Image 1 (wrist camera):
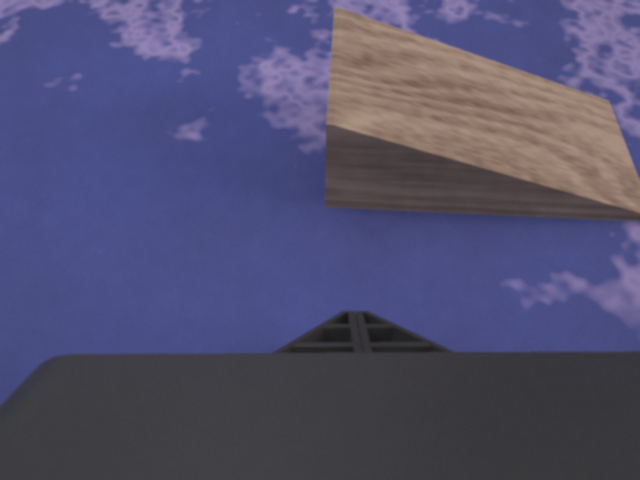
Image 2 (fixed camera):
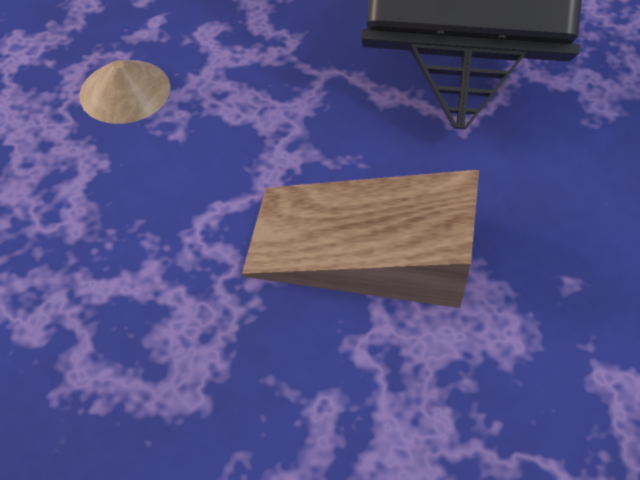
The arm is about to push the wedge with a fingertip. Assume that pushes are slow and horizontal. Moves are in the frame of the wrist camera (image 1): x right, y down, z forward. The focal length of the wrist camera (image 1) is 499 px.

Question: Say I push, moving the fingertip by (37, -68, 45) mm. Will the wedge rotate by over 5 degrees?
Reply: No

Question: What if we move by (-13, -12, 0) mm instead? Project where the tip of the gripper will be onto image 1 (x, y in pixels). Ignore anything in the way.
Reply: (308, 284)

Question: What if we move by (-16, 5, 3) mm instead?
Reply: (296, 341)
